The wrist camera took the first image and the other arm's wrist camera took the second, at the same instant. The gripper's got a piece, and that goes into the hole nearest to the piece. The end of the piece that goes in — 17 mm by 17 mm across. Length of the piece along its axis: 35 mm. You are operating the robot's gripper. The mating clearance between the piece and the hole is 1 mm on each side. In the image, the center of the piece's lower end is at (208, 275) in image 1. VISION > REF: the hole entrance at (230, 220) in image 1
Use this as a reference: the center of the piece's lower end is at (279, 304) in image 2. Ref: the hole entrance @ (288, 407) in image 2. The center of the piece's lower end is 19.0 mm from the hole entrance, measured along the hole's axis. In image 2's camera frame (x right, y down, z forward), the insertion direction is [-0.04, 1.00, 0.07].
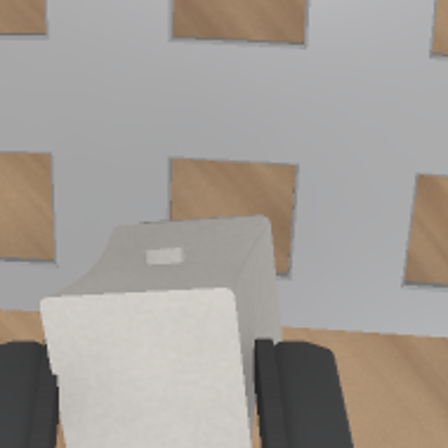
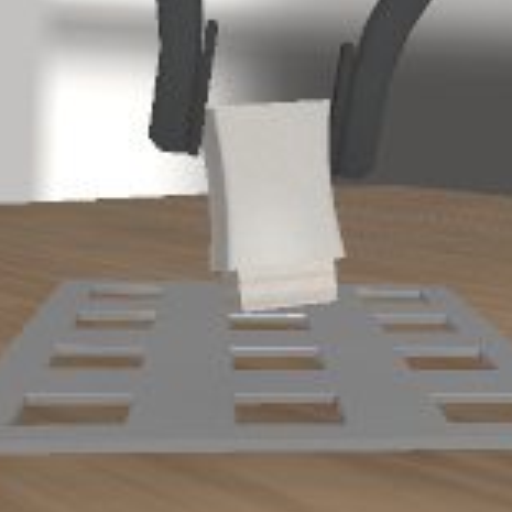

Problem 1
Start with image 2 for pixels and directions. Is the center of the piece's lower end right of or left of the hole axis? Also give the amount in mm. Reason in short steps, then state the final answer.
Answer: Tip at (279, 304), hole at (288, 407)
Gap along the axis ≈ 19.0 mm
Pushed straight in, it lands at (276, 407)
Its miss has a component of 12.1 px left
Scale that way ≈ 5.52 px/mm
Offset = 12.1 / 5.52 = 2.2 mm
Answer: Left, 2.2 mm
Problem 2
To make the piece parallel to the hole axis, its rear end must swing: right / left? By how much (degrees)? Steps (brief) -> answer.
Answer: Tip at (279, 304)
30 mm back along its center line: (263, 140)
If it were straight, that would be at (286, 138)
The difference has a component of 22.6 px left
At about 5.58 px/mm, that's 22.6 / 5.58 = 4.1 mm
Its rear end leans asin(4.1 / 30) = 8° that way, so its tip points right
Answer: Right, 8°
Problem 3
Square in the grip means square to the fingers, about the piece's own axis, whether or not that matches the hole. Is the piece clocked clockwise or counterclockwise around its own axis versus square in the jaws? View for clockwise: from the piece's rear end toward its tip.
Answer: Counterclockwise
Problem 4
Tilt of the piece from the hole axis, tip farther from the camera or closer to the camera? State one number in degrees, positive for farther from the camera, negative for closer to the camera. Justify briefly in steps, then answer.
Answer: If it were straight, the piece would be seen about 79° from end-on
It's seen about 87° from end-on
Its rear end leans 87 - 79 = 8° farther from the camera, so its tip points closer to the camera
Answer: -8
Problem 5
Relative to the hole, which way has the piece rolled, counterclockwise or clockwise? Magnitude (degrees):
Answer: Counterclockwise, 10°
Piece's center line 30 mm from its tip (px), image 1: (157, 360)
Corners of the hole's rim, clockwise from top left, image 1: (170, 159), (296, 166), (287, 278), (169, 271)
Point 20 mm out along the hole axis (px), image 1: (223, 278)
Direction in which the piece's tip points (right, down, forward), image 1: [0.23, -0.40, 0.89]
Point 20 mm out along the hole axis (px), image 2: (292, 299)
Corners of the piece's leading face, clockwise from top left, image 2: (227, 308), (312, 298), (334, 300), (244, 312)
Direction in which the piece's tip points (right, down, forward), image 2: [0.10, 0.99, -0.05]
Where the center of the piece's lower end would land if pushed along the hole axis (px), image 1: (216, 220)
